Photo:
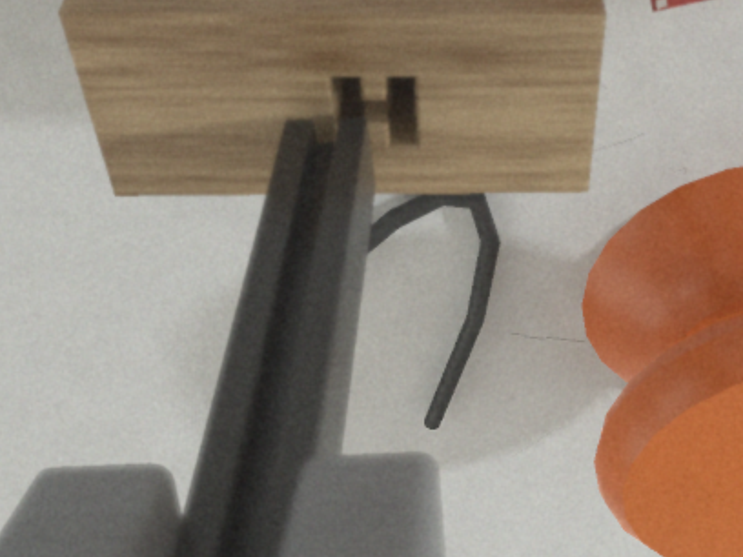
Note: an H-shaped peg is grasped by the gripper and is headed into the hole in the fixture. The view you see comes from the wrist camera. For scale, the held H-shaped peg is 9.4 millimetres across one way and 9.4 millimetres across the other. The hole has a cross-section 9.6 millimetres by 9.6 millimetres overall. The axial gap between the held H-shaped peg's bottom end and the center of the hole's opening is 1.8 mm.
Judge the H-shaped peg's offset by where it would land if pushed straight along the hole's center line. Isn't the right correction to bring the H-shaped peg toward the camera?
Yes

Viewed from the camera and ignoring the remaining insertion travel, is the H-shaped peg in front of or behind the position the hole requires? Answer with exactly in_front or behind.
behind

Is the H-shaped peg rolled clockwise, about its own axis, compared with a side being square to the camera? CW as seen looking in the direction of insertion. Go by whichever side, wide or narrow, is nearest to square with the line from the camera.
no

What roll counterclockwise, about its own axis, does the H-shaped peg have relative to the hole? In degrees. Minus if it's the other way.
+2.9

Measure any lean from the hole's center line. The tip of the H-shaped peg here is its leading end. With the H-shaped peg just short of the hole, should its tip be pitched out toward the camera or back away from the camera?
Out toward the camera

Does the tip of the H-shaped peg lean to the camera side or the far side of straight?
It leans to the far side, by 5.5°.

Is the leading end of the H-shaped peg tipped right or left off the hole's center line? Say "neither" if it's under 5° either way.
neither

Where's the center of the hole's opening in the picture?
[374, 113]

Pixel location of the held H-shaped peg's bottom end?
[331, 153]

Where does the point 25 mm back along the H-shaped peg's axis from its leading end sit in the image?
[306, 286]

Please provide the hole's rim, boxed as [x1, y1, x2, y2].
[330, 78, 417, 146]

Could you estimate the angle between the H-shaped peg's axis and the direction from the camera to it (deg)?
32.9

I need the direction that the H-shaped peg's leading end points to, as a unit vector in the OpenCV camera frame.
[-0.04, -0.66, 0.75]

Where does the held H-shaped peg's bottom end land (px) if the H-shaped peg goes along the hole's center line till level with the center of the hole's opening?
[332, 143]

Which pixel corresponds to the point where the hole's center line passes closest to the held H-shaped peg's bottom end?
[374, 122]

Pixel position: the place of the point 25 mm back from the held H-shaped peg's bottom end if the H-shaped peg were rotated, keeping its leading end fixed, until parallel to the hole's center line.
[317, 304]

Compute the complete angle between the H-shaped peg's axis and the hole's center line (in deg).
6.1
